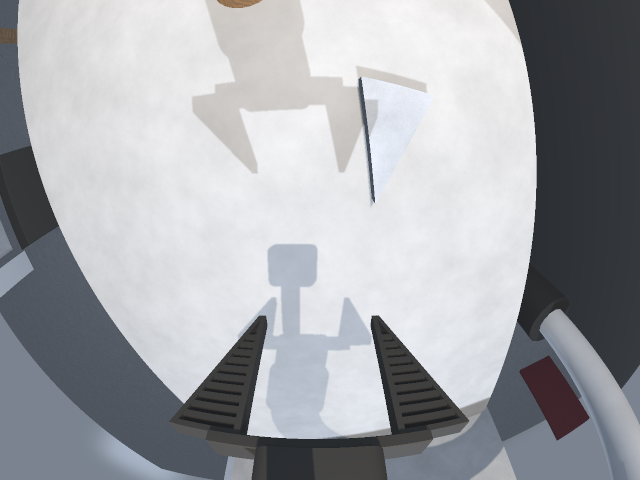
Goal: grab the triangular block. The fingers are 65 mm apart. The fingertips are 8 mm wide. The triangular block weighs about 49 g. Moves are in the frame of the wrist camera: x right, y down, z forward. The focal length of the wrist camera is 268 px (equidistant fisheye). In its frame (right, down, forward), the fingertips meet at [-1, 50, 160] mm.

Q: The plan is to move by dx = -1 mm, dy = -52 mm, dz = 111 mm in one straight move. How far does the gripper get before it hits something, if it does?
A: About 112 mm
